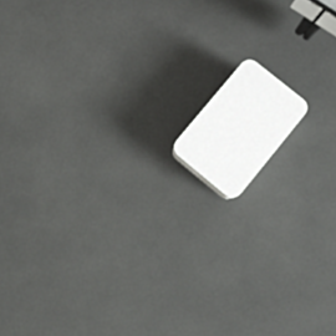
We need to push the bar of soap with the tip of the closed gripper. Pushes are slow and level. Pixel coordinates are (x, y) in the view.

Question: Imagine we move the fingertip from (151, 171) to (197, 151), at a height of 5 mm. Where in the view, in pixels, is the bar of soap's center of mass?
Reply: (237, 130)

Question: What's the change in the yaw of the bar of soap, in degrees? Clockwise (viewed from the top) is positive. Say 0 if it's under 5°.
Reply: 0
